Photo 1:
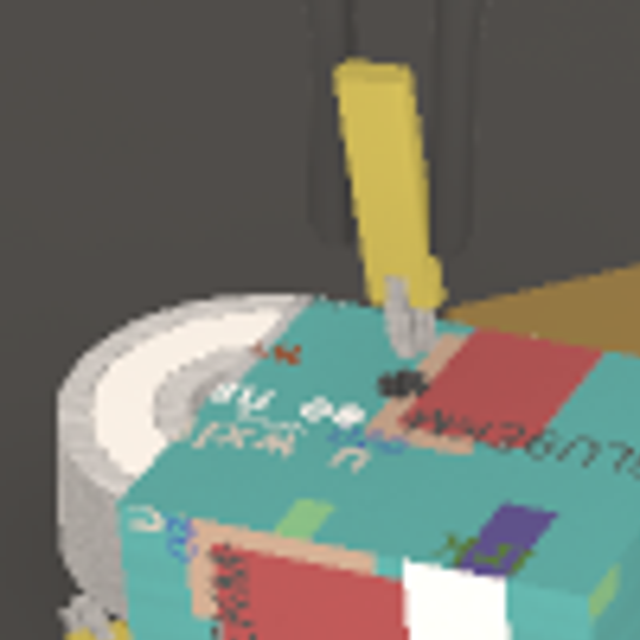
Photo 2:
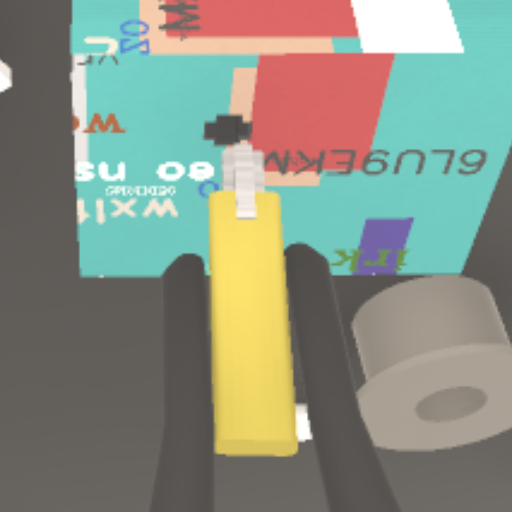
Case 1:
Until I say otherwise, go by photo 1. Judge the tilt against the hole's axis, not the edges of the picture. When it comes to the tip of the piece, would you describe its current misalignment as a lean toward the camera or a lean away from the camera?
Away
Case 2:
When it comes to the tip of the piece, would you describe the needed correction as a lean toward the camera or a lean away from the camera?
Toward
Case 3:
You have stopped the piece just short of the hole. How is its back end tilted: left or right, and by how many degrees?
Left, 4°
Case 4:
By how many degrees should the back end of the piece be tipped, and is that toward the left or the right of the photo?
4°, toward the right.
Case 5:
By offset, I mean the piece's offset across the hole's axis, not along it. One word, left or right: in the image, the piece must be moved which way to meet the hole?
left
